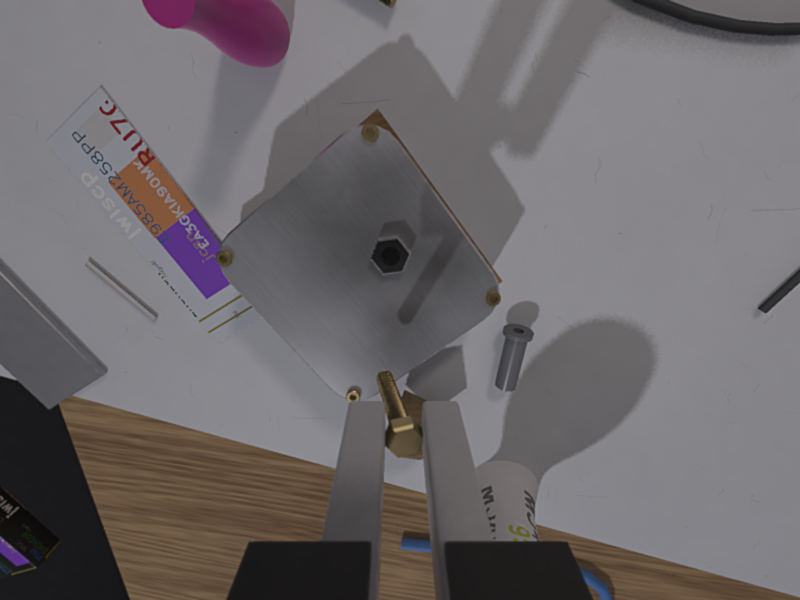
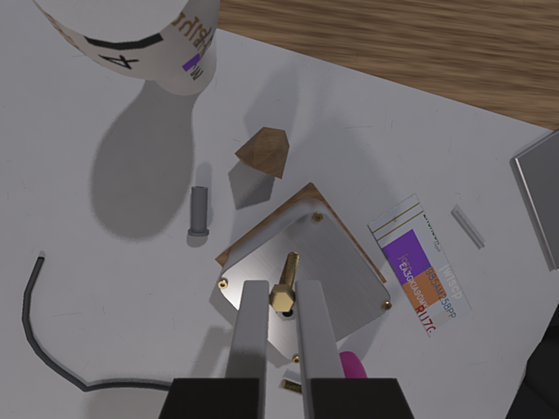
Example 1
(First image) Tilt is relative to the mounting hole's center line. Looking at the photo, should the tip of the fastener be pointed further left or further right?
It should be pointed further right.
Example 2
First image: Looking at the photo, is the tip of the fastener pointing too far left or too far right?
It's pointing too far left.
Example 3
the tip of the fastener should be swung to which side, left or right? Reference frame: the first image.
right
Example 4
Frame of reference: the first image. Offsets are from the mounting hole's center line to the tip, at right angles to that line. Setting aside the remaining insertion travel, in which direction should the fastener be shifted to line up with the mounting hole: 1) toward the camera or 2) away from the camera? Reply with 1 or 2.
1
